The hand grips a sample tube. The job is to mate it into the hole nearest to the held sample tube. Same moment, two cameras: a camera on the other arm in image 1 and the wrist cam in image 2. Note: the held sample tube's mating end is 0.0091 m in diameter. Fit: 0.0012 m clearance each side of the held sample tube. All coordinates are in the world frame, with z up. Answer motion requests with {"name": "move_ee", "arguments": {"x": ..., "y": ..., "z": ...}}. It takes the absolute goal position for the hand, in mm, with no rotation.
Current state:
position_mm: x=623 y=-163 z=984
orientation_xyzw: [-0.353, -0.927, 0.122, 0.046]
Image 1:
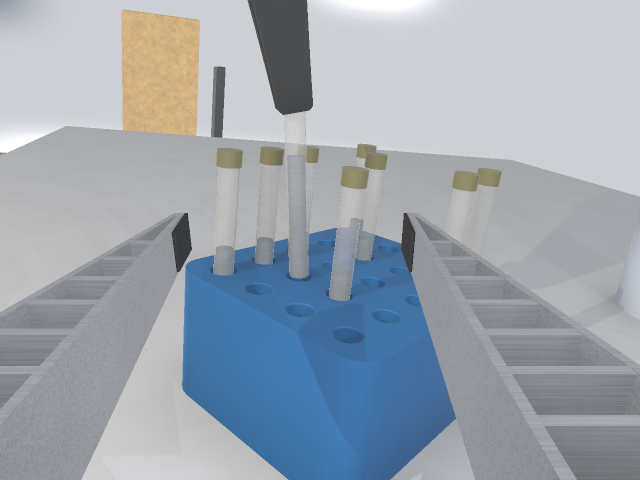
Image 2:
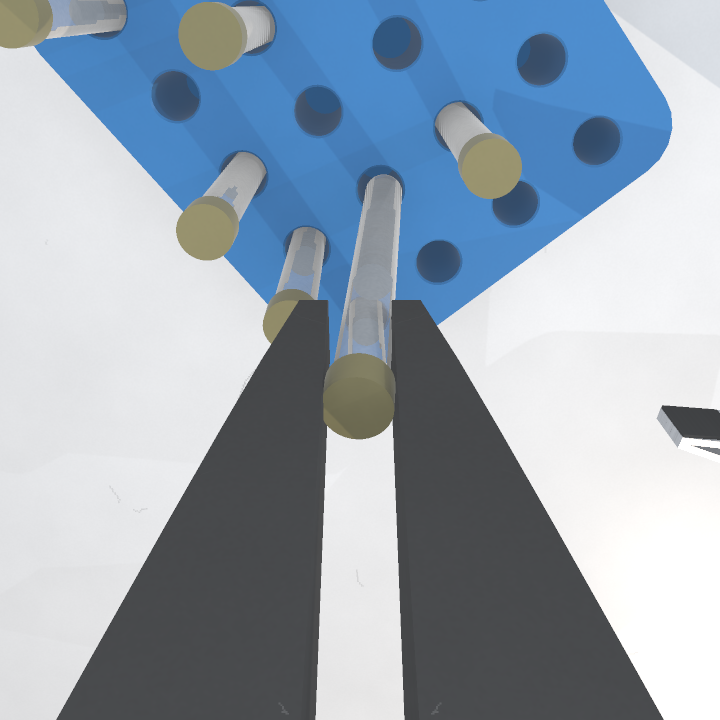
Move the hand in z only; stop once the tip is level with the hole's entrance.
{"name": "move_ee", "arguments": {"x": 623, "y": -163, "z": 983}}

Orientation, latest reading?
[-0.353, -0.927, 0.122, 0.046]

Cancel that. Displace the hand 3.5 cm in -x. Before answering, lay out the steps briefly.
Now at x=623 y=-163 z=984
Move by x=-35 y=0 z=0
x: 623 - 35 = 588
y: -163 + 0 = -163
z: 984 + 0 = 984
Answer: {"name": "move_ee", "arguments": {"x": 588, "y": -163, "z": 984}}
